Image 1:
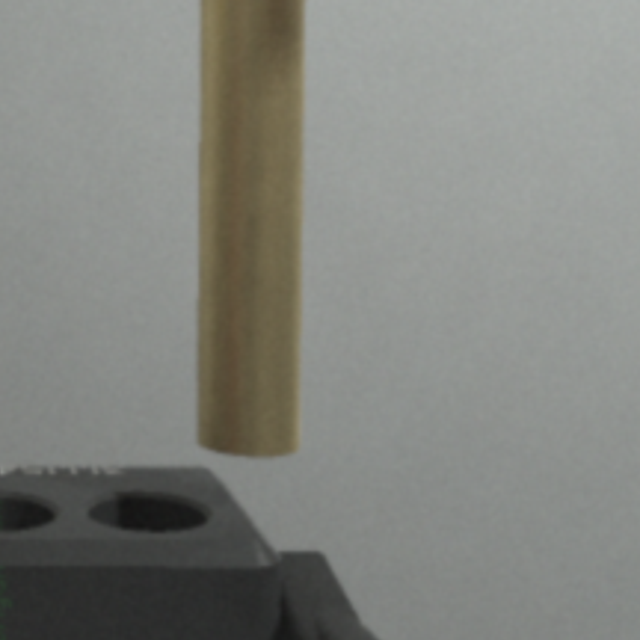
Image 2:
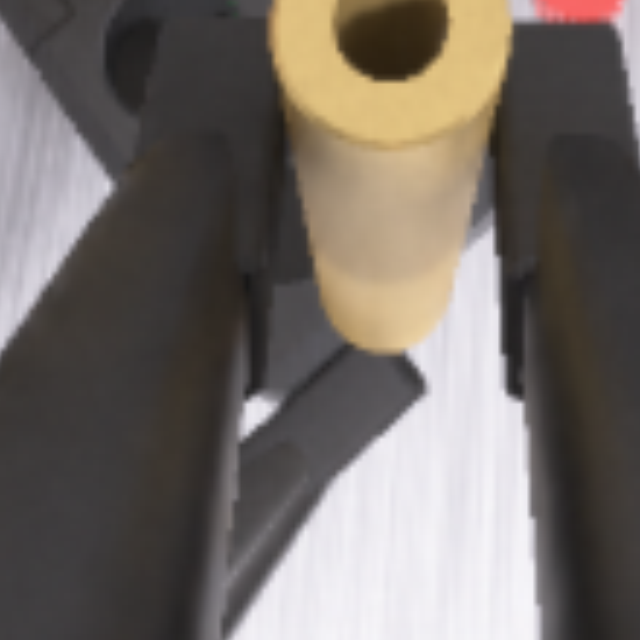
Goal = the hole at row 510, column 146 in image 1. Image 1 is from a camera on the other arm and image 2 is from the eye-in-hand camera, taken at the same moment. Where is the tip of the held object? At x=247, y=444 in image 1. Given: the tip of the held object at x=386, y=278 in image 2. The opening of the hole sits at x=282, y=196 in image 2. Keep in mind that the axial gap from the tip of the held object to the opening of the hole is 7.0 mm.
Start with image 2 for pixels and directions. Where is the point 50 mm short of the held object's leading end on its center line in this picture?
x=388, y=178

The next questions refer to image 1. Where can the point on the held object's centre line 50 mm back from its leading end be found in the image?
x=252, y=12

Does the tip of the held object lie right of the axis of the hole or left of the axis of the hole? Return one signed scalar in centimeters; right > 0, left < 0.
1.13

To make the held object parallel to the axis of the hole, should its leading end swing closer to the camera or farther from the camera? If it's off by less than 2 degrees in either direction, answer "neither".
neither

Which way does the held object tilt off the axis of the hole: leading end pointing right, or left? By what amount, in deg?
0 degrees

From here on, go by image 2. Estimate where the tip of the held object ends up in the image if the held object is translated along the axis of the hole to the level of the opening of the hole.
x=386, y=288

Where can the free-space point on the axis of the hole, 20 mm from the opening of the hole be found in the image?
x=272, y=156

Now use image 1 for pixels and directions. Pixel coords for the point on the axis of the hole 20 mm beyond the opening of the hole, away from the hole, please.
x=148, y=336

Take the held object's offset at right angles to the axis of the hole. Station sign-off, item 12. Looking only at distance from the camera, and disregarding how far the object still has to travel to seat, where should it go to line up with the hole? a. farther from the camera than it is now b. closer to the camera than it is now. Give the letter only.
b

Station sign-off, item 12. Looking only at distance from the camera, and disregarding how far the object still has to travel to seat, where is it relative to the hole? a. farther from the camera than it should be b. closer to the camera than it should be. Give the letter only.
a

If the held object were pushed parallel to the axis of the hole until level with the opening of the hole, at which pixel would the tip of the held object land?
x=246, y=503

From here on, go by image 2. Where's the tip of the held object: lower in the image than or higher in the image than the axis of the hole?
Lower

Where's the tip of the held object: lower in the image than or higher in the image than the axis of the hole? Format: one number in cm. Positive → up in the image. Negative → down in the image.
-0.77
